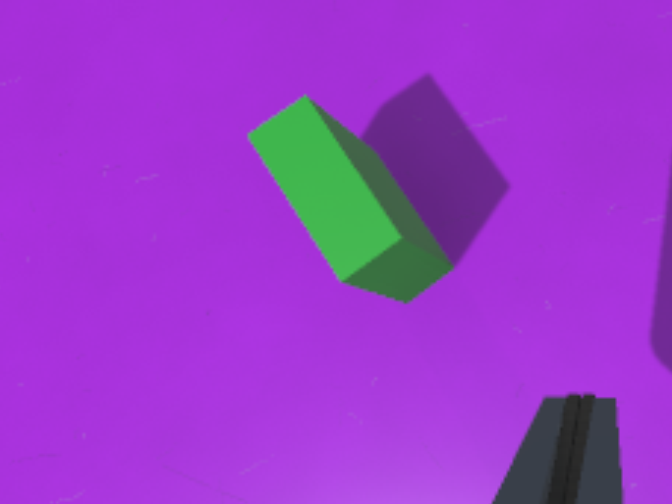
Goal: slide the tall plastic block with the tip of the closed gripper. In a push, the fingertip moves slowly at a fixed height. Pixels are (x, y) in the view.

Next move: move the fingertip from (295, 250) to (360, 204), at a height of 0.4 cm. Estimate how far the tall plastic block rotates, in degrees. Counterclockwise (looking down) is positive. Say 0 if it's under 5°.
-23
